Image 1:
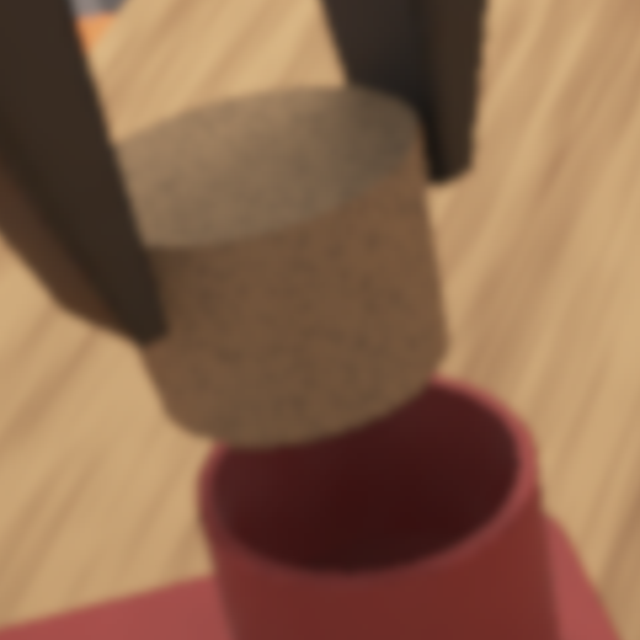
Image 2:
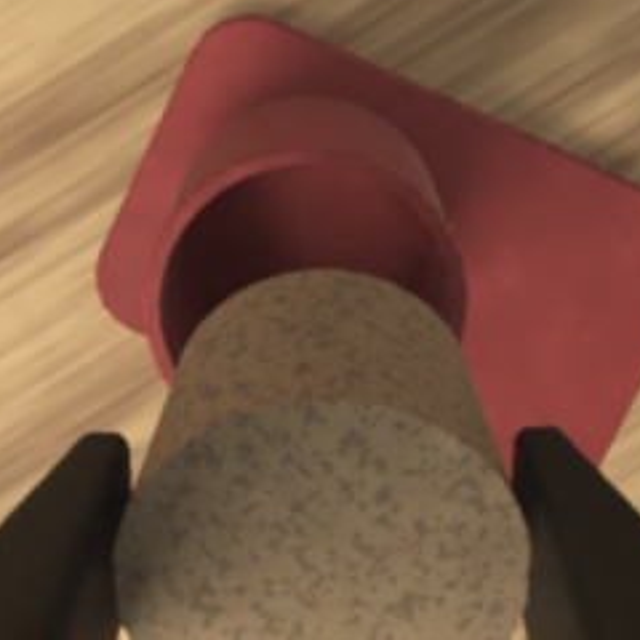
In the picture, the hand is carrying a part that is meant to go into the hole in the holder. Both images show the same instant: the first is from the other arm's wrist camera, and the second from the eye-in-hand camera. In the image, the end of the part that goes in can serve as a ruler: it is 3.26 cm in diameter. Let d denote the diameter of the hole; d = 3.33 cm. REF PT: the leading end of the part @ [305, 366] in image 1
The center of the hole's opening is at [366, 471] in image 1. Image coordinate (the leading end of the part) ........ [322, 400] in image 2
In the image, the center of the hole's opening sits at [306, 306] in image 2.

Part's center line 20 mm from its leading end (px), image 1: [250, 184]
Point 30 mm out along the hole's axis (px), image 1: [318, 225]
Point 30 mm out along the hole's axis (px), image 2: [305, 452]
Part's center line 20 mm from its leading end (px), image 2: [323, 556]
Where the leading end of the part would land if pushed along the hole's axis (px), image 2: [321, 348]
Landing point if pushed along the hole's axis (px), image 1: [325, 459]

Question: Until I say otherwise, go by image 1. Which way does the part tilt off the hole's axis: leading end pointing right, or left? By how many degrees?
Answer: Right, 5°

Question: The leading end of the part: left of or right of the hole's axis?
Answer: Left

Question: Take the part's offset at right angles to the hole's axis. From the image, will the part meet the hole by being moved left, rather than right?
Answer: No

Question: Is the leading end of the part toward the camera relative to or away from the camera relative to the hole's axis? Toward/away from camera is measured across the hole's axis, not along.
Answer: Away

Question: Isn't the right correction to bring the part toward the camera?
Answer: Yes

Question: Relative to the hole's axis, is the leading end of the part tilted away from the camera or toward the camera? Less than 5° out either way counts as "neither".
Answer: Toward

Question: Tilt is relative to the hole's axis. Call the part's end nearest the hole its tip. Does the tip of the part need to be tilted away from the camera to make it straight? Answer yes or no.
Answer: yes

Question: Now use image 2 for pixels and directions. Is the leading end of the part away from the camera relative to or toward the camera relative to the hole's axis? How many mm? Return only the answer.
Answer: Away, 5.0 mm
